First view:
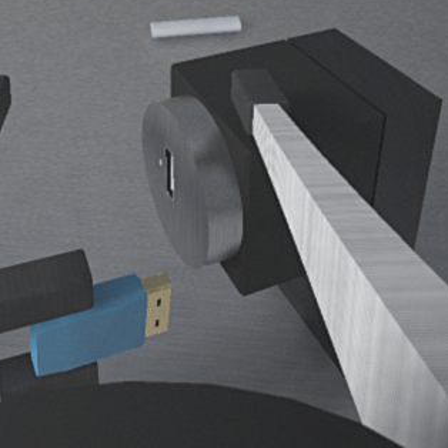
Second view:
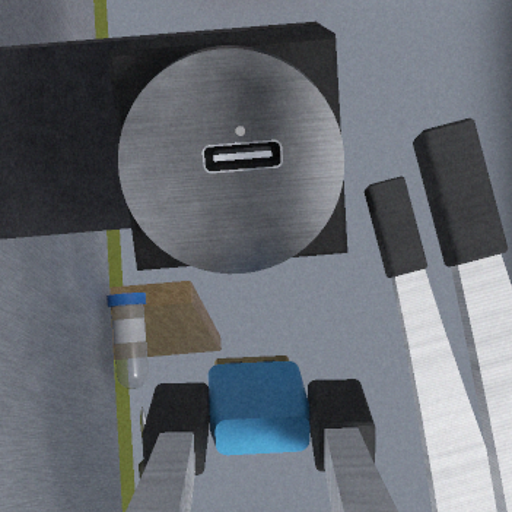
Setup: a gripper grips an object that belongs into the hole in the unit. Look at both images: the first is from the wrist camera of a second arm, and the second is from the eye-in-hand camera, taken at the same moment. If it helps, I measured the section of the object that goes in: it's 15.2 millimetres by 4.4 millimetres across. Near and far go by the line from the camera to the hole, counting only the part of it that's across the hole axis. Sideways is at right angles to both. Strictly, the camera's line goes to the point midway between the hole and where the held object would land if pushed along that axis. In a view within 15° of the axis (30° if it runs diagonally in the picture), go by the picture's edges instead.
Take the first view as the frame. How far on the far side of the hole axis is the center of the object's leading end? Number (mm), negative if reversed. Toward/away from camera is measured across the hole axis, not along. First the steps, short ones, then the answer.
Tip at (166, 301), hole at (169, 173)
Gap along the axis ≈ 17.9 mm
Pushed straight in, it lands at (236, 277)
Its miss has a component of 33.7 px toward the camera
Scale that way ≈ 1.26 px/mm
Offset = 33.7 / 1.26 = 26.7 mm
Answer: -26.7
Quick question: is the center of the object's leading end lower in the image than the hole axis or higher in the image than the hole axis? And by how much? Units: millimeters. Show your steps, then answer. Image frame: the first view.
Tip at (166, 301), hole at (169, 173)
Gap along the axis ≈ 17.9 mm
Pushed straight in, it lands at (236, 277)
Its miss has a component of 118.1 px down in the image
Scale that way ≈ 4.04 px/mm
Offset = 118.1 / 4.04 = 29.2 mm
Answer: 29.2 mm lower
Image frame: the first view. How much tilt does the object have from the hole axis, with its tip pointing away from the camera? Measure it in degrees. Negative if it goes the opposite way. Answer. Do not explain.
2
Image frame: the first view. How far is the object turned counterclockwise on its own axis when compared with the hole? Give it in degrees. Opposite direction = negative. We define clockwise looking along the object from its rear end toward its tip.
-4
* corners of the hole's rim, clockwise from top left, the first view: (165, 145), (172, 155), (173, 200), (166, 190)
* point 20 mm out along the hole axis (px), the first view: (102, 191)
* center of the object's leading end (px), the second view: (251, 366)
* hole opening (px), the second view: (242, 156)
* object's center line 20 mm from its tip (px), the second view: (258, 409)
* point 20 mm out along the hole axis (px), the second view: (242, 175)
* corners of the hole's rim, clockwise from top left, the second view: (203, 147), (279, 141), (281, 165), (206, 171)
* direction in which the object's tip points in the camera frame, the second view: [-0.10, -0.33, 0.94]
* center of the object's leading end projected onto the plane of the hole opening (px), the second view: (251, 334)
